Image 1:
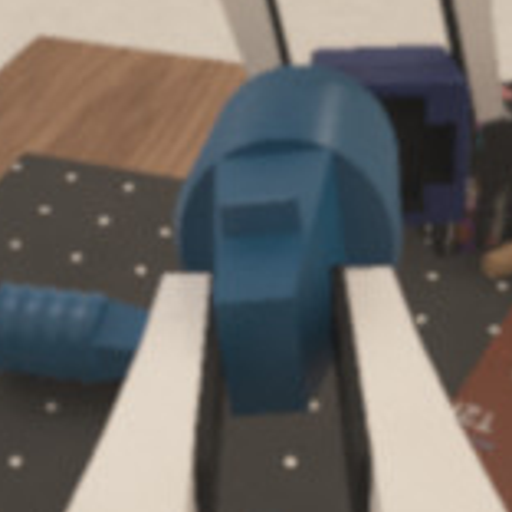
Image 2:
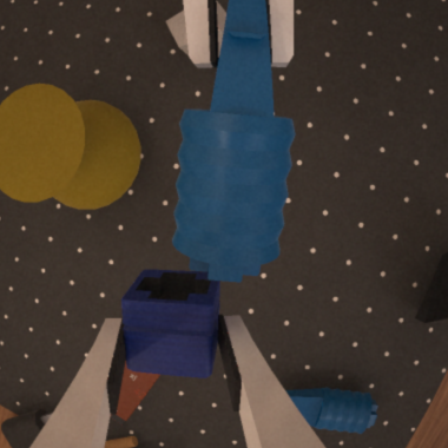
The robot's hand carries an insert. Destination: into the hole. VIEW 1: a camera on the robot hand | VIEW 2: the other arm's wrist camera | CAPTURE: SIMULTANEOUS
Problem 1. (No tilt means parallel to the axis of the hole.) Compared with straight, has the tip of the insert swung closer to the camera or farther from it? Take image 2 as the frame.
farther
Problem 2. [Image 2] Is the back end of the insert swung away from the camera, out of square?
No
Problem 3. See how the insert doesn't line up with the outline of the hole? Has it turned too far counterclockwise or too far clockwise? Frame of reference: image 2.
counterclockwise
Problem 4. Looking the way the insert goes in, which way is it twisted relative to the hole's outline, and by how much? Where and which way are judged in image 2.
Counterclockwise, 5.6°
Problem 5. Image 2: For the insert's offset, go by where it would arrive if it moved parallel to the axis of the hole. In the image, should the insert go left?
Yes
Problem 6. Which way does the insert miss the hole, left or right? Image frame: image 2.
right
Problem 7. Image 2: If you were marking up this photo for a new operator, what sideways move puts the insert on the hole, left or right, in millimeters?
Left, 14 mm
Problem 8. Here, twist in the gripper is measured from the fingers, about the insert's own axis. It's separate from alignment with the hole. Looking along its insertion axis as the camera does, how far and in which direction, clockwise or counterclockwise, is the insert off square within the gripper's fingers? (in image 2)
It's 5.4° counterclockwise off square in the fingers.
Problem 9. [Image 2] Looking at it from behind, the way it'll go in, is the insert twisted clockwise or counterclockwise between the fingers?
counterclockwise
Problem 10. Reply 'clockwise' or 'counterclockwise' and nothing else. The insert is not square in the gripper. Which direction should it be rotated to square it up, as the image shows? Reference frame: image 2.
clockwise
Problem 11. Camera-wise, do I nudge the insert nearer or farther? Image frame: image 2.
farther
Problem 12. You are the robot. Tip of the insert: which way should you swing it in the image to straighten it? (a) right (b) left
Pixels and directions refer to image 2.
a
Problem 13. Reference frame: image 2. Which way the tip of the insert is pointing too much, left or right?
It points too much to the left.
